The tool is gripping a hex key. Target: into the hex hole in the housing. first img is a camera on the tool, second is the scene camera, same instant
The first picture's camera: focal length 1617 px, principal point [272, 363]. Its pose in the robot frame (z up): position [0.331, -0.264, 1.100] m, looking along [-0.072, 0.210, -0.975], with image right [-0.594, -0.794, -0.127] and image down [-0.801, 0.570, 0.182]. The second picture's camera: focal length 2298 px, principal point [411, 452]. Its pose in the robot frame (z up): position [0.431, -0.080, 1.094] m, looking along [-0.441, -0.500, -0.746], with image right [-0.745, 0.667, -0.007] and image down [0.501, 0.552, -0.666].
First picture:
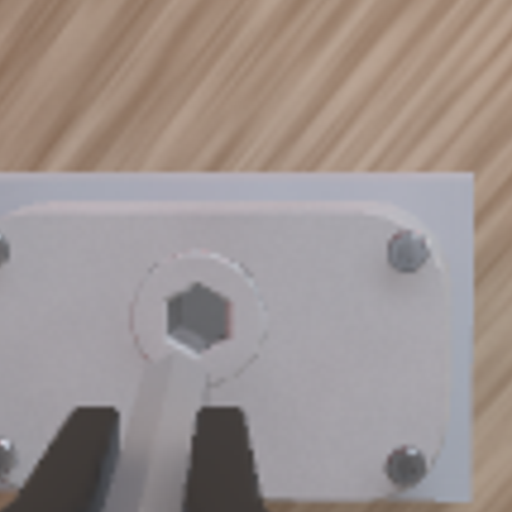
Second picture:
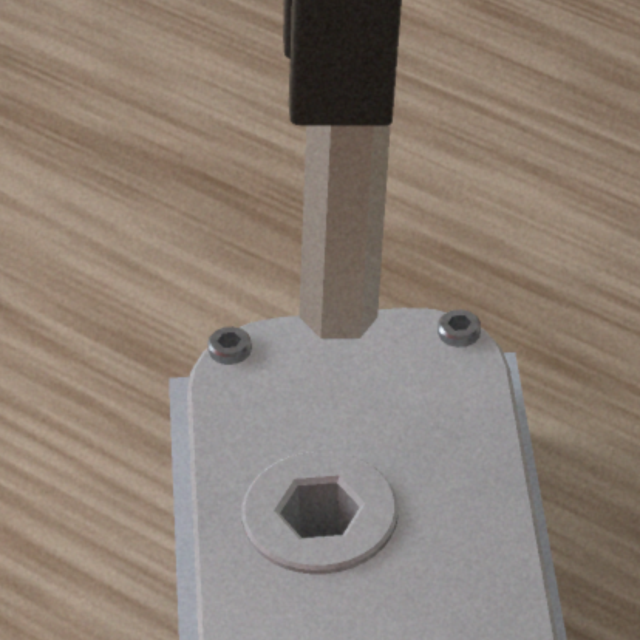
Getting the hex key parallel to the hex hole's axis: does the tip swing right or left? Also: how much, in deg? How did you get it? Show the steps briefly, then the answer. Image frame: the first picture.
Tip at [176, 385]
30 mm back along its center line: [158, 470]
If it were straight, that would be at [118, 446]
The difference has a component of 38.8 px right
At about 10.19 px/mm, that's 38.8 / 10.19 = 3.8 mm
Its back end leans asin(3.8 / 30) = 7° that way, so its tip points left
Answer: 7° right

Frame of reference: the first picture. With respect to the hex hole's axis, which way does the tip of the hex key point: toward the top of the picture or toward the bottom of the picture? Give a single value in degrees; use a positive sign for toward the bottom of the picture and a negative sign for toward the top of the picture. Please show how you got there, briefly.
Tip at [176, 385]
30 mm back along its center line: [158, 470]
If it were straight, that would be at [118, 446]
The difference has a component of 24.5 px toward the bottom of the picture
At about 10.09 px/mm, that's 24.5 / 10.09 = 2.4 mm
Its back end leans asin(2.4 / 30) = 5° that way, so its tip points toward the top of the picture
Answer: -5

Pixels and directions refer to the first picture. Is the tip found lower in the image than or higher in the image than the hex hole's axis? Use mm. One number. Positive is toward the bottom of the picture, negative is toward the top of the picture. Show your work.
Tip at [176, 385], hex hole at [197, 320]
Gap along the axis ≈ 27.3 mm
Pushed straight in, it lands at [215, 344]
Its miss has a component of 23.5 px toward the bottom of the picture
Scale that way ≈ 7.55 px/mm
Offset = 23.5 / 7.55 = 3.1 mm
Answer: +3.1

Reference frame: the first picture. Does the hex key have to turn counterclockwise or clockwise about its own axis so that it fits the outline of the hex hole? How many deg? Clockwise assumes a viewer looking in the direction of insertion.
1° counterclockwise
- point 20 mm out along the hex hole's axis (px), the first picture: [167, 346]
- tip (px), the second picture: [338, 321]
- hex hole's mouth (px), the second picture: [319, 507]
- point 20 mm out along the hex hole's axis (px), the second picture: [312, 386]
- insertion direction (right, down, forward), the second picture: [0.01, 0.67, 0.75]
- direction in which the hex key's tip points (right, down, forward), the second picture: [-0.06, 0.76, 0.65]
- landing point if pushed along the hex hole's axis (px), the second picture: [345, 489]

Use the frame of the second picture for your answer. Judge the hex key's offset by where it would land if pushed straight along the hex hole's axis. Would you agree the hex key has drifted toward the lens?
No
